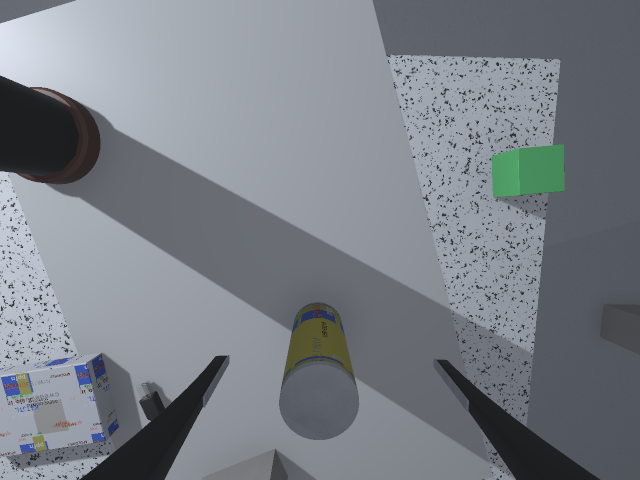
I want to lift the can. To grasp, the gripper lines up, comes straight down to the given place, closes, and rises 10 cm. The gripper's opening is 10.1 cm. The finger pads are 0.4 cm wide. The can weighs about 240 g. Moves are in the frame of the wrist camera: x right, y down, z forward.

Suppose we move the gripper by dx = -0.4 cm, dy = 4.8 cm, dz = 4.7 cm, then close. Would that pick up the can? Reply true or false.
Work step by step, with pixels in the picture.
Open fingertips: (244, 404) and (400, 407)
Their height above the table: 13.8 cm
Way in: clear.
Between the pads: nothing. They close 0.4 cm short of it.
Answer: false

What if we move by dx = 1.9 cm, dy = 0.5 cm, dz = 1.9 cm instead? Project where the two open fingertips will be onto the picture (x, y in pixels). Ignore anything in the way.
(273, 354) and (453, 358)

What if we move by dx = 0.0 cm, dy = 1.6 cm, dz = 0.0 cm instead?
(229, 392) and (433, 395)

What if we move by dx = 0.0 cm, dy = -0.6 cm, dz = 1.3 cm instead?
(236, 337) and (424, 341)
